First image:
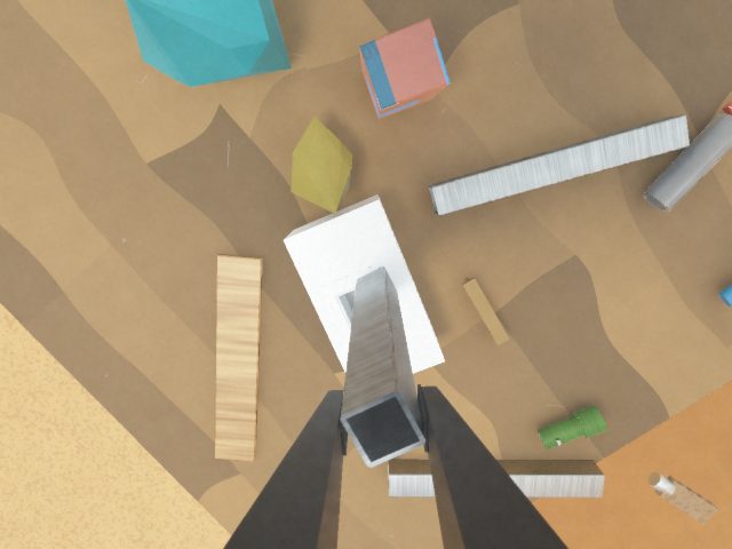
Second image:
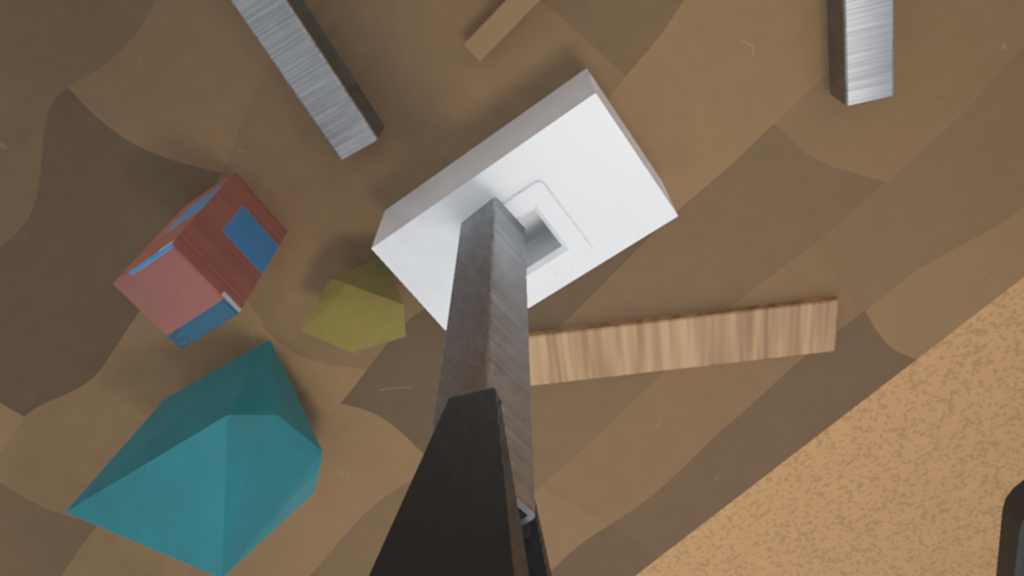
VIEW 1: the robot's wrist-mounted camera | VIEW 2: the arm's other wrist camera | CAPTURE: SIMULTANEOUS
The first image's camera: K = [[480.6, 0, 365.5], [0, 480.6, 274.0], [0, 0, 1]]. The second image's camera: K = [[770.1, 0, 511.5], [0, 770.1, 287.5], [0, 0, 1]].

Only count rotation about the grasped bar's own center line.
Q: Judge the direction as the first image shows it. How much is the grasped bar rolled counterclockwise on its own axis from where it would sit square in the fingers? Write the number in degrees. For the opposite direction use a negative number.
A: 24.2

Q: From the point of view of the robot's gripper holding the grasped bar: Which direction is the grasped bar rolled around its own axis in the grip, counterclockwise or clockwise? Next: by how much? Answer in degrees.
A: Counterclockwise, 24.2°

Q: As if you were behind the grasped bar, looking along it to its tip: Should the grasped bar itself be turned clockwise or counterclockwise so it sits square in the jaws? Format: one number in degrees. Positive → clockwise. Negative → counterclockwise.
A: 24.2

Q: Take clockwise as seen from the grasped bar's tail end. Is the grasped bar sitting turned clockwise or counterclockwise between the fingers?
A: Counterclockwise
